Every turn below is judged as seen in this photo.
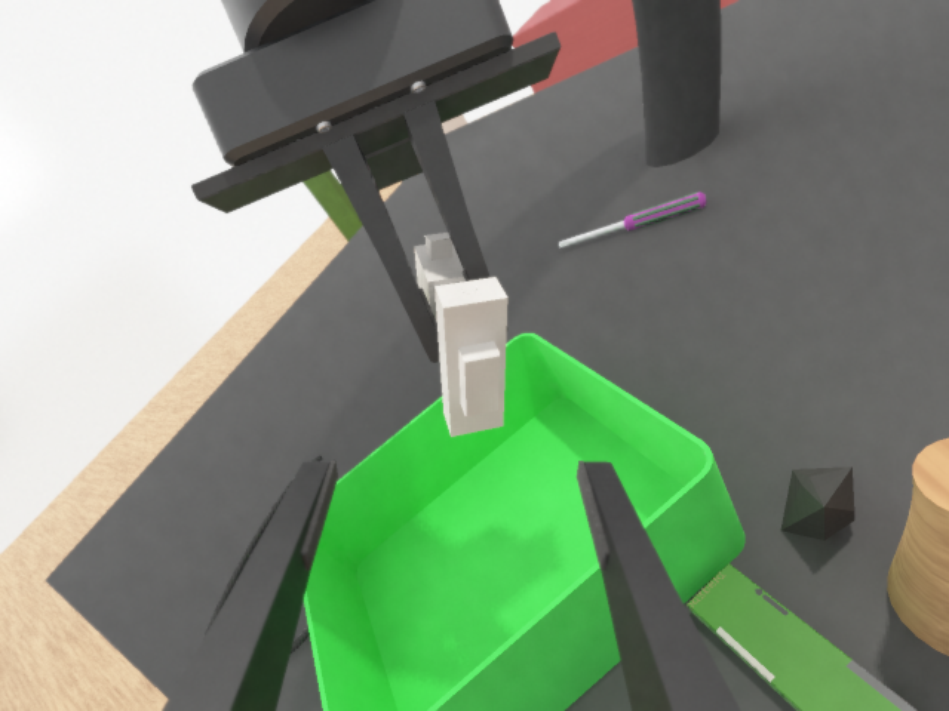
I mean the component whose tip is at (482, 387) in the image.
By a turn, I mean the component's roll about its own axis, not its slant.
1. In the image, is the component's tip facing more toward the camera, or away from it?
Toward

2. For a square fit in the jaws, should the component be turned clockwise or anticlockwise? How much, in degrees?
Anticlockwise, 16 degrees
